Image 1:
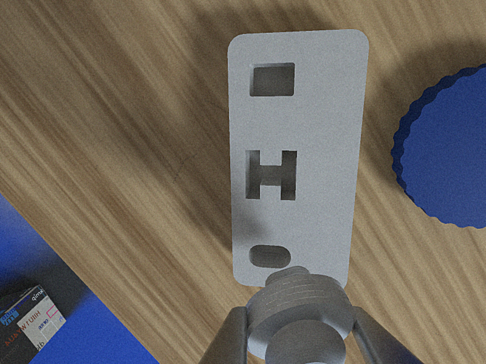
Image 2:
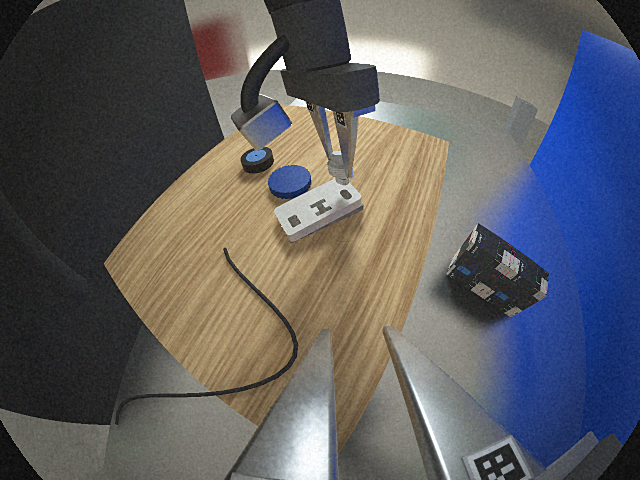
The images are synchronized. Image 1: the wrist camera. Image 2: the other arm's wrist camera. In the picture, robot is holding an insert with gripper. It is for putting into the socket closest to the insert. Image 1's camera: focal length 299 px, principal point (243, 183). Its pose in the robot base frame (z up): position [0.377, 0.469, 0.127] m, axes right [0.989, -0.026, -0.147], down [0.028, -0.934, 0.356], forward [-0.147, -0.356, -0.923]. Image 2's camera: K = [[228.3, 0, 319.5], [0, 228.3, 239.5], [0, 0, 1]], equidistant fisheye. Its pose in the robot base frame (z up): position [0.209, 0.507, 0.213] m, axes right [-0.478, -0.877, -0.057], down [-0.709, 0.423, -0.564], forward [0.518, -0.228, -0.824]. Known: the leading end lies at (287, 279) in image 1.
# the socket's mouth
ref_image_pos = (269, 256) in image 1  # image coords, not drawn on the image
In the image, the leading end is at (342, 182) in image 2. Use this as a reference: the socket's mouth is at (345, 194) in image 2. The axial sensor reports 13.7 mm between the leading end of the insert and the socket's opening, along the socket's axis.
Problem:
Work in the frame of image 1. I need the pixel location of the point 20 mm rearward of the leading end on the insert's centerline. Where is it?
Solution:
(296, 318)

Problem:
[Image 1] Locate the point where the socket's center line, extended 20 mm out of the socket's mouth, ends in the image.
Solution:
(265, 285)

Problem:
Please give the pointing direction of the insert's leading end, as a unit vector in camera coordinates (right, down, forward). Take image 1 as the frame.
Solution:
[0.01, -0.28, 0.96]

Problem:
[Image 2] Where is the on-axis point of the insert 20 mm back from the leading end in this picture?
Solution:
(340, 168)

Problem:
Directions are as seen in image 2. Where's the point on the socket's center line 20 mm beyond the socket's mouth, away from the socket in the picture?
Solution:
(344, 182)

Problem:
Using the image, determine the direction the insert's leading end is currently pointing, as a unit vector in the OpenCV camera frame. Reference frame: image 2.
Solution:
[0.20, 0.62, 0.76]

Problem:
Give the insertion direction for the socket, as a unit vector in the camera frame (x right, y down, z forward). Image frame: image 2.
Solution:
[0.14, 0.52, 0.84]

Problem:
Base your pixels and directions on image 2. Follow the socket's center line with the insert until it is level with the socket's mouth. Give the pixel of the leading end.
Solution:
(343, 190)

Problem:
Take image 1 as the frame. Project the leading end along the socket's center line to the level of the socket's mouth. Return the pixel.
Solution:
(288, 260)

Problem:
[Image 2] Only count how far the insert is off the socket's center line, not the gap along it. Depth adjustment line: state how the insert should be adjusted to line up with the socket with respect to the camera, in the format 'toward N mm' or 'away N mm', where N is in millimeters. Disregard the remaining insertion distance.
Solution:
toward 7.2 mm

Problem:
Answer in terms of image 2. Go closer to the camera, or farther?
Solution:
Closer.

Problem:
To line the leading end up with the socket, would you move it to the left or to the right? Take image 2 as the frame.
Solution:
right

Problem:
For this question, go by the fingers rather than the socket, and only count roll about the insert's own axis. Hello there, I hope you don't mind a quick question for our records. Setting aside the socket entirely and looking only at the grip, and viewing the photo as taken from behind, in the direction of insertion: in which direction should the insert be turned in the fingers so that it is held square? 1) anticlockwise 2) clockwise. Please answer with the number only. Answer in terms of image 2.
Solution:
2

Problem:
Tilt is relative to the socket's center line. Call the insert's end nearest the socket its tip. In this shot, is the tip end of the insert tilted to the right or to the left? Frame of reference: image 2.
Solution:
It's tilted to the right.

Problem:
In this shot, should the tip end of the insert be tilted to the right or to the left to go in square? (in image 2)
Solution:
It should be tilted to the left.

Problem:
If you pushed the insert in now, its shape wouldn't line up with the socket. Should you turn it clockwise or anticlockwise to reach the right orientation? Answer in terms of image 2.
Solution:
Turn it clockwise.

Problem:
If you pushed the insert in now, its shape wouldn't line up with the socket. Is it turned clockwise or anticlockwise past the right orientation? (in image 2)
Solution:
It's turned anticlockwise past it.

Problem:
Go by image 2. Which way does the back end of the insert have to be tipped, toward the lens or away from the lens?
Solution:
Toward the lens
